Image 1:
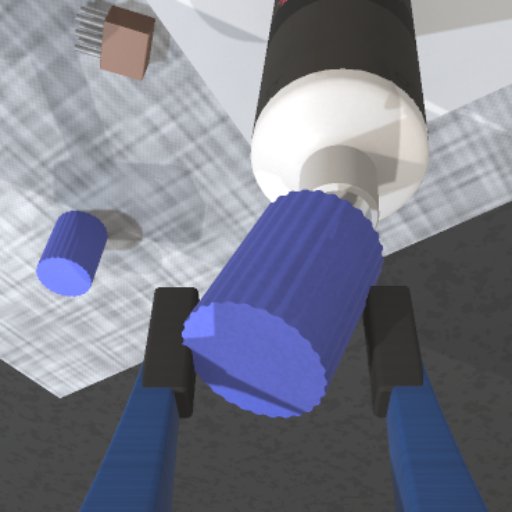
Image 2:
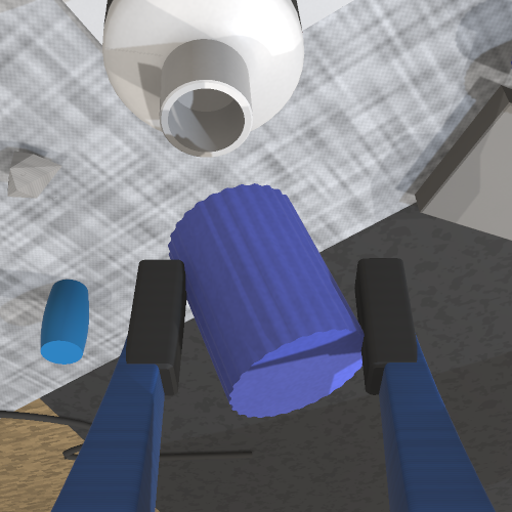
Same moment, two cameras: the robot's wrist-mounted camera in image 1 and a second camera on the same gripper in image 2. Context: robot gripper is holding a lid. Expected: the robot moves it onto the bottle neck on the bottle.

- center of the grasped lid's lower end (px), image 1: (319, 247)
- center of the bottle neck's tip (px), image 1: (337, 217)
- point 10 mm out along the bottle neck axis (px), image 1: (337, 253)
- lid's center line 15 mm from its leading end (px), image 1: (287, 303)
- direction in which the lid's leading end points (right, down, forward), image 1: [0.37, -0.65, 0.66]
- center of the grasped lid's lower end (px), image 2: (232, 233)
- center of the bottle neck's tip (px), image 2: (206, 121)
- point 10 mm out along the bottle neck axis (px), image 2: (207, 159)
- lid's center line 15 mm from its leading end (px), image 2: (266, 304)
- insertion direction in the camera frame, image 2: [-0.07, -0.78, 0.63]
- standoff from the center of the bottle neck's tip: 18.4 mm
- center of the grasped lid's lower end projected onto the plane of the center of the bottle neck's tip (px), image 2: (228, 161)
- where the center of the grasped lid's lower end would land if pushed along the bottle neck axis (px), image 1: (322, 179)
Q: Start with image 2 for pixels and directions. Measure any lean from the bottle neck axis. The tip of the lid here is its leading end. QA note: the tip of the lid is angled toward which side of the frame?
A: Left
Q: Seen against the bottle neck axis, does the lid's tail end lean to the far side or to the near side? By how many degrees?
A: 4° to the far side
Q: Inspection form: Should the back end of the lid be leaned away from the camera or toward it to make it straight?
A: The back end should be leaned 4° toward the camera.
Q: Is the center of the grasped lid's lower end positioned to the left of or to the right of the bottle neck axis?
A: right
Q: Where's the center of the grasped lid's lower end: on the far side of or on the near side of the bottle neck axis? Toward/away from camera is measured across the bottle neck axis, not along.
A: far side
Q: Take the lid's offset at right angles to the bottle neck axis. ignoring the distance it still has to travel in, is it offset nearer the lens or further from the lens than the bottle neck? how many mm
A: further from the lens, 8.6 mm
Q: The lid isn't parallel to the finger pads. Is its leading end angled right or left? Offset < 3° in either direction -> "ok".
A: left
